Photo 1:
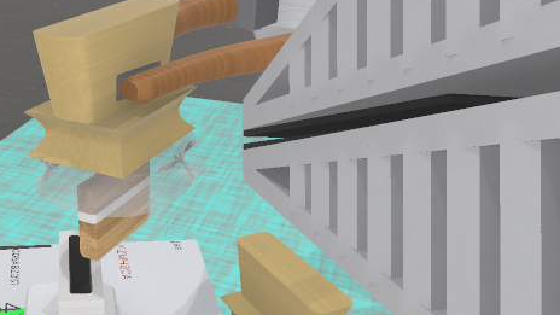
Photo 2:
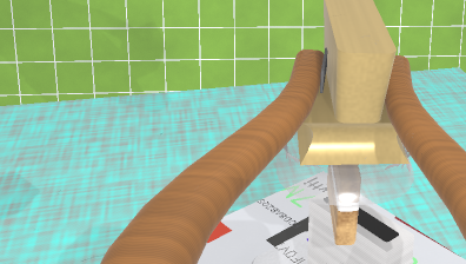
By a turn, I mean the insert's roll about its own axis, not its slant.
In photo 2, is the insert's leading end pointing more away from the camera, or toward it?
Away

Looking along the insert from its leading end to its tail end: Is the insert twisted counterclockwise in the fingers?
No

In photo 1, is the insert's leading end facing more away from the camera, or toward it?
Away

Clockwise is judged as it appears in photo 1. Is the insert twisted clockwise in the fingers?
No
